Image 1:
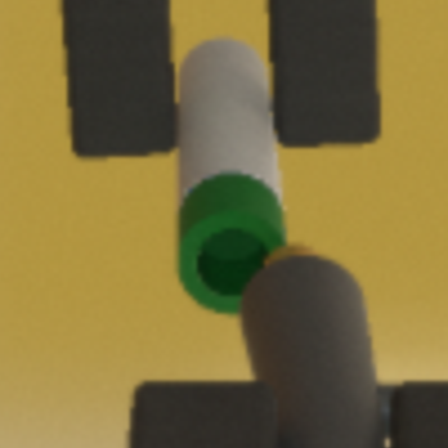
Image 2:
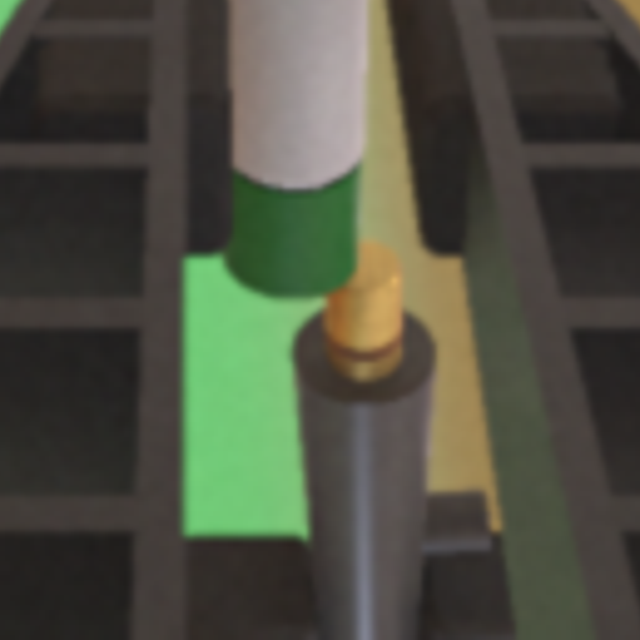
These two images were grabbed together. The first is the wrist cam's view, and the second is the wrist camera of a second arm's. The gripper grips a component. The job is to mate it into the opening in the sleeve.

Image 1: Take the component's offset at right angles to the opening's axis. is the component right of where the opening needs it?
yes
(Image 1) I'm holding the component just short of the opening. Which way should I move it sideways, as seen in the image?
Left.
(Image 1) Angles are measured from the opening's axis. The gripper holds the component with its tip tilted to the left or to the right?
The tip is tilted to the left.
